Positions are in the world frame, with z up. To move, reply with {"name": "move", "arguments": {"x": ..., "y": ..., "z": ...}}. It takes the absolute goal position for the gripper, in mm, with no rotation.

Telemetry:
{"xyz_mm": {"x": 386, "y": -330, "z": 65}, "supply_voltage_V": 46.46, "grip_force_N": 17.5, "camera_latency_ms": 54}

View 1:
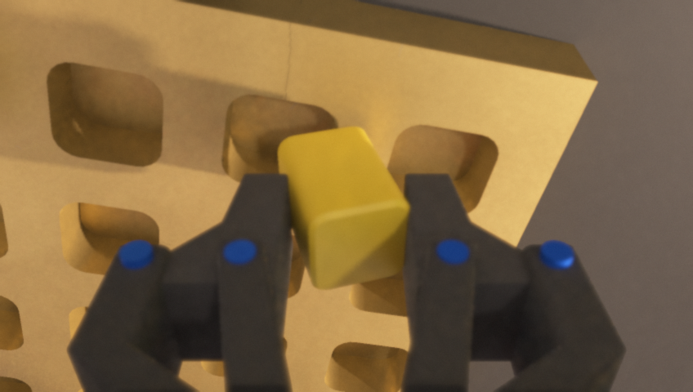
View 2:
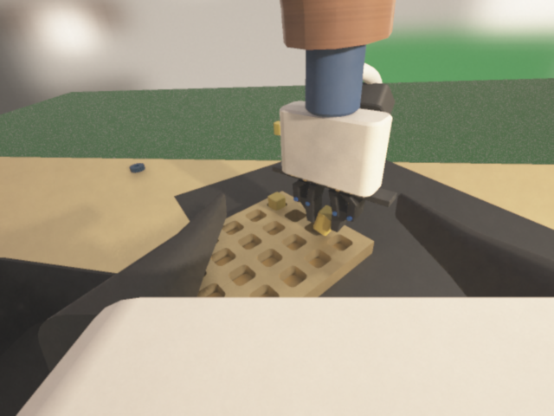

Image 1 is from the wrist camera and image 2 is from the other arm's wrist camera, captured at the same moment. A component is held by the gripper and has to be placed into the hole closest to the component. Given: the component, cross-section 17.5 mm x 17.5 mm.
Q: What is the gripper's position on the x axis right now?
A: 386
